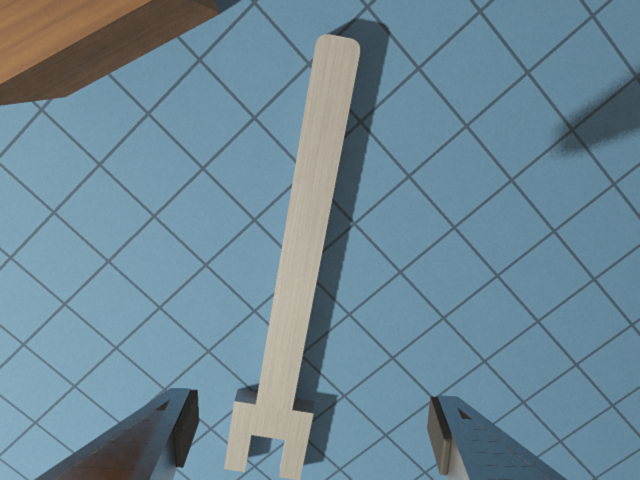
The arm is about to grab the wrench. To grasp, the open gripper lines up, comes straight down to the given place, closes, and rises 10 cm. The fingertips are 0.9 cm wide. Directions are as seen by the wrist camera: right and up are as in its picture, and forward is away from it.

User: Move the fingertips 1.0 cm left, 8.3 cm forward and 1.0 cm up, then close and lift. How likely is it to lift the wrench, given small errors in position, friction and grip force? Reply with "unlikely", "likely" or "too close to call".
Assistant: likely

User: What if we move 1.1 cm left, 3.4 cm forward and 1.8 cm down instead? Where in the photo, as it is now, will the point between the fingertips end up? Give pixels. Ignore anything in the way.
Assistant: (278, 434)

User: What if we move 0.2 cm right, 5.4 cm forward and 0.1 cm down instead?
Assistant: (321, 359)

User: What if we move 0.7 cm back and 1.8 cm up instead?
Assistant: (313, 336)

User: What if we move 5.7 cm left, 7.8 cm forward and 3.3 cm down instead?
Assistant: (162, 432)
